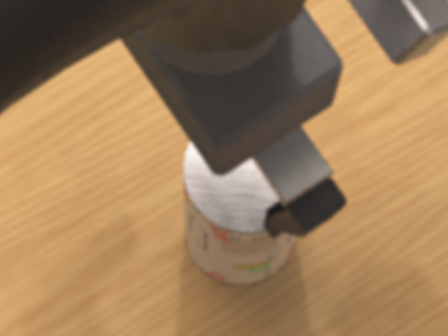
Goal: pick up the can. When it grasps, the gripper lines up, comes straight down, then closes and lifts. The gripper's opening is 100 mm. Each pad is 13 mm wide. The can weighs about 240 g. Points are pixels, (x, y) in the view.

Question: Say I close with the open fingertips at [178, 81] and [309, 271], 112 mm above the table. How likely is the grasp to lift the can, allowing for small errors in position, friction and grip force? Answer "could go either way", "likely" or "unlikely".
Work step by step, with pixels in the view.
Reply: Way in: clear.
The fingers overlap it by 22 mm from their tips.
Width at the pads: 52 mm
Once gripped, the pads press on it head-on.
Weight: about 240 g
Center of mass: [243, 203], 1 mm horizontally from the middle of where it's gripped
The pads can hold that.
Answer: likely
